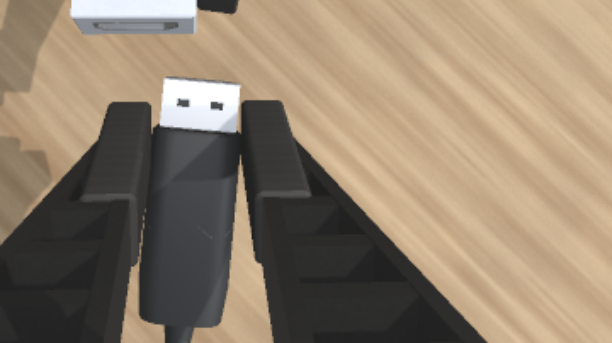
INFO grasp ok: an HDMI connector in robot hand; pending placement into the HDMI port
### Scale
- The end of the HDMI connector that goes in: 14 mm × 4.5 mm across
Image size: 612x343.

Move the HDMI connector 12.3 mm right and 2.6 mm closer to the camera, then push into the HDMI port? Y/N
No. That move goes the wrong way. Tilt the HDMI connector's back end 5° right and 15° closer to the camera, pivoting on its leading end. Move the HDMI connector 12.3 mm left and 2.6 mm closer to the camera. Then push it straight in.
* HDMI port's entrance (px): (136, 26)
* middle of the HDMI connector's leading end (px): (202, 80)
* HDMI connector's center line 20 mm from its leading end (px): (192, 188)
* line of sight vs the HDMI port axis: 75°
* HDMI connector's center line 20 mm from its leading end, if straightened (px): (203, 192)
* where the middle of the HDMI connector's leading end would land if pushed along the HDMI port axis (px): (202, 29)
